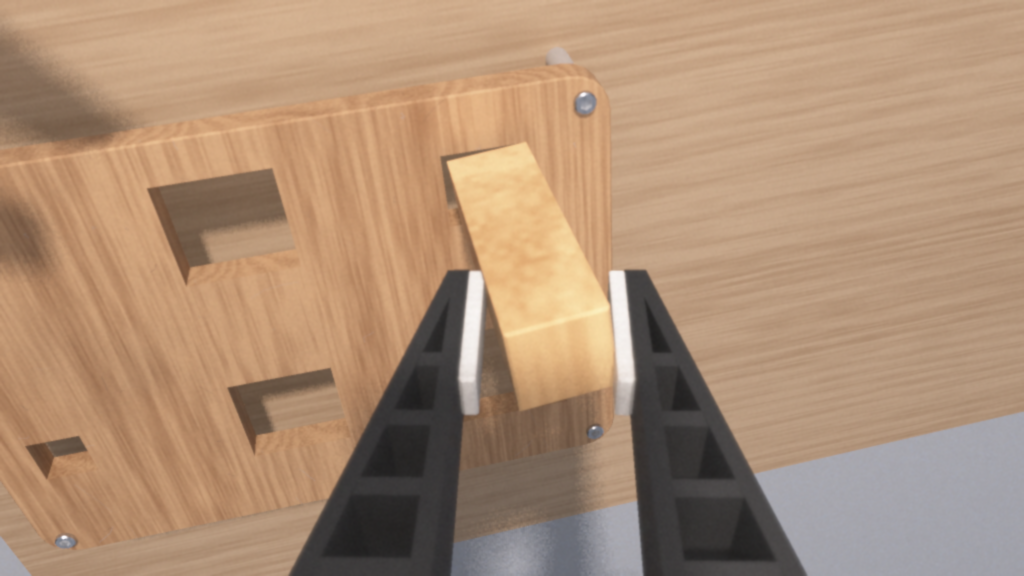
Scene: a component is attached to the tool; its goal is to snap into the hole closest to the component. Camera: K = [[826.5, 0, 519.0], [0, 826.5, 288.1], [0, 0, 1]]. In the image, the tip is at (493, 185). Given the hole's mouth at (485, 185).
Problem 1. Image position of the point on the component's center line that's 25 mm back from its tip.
(520, 253)
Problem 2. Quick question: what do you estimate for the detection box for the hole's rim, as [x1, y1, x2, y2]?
[440, 142, 528, 226]
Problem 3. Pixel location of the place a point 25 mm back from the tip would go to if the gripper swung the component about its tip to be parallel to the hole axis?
(518, 254)
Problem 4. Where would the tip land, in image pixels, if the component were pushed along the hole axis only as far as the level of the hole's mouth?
(489, 176)
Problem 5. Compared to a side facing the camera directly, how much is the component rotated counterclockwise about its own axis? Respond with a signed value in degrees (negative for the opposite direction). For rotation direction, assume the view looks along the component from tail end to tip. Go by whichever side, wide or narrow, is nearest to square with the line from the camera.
-9
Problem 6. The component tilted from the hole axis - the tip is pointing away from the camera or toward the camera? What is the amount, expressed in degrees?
0°
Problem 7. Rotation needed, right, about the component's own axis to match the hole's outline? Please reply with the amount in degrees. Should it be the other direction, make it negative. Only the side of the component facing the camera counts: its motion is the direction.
+5
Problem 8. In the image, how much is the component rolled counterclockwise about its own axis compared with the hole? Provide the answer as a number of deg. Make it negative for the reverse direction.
+5
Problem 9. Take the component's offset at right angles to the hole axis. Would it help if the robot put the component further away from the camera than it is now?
Yes
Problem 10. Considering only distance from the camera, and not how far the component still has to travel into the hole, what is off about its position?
It is too close to the camera
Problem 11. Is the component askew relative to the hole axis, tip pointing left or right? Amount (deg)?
1° left
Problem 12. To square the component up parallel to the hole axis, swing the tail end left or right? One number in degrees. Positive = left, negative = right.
+1
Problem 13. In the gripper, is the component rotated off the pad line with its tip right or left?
Left
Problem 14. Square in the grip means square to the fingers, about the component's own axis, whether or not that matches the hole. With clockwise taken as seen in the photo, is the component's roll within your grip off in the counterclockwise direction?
Yes
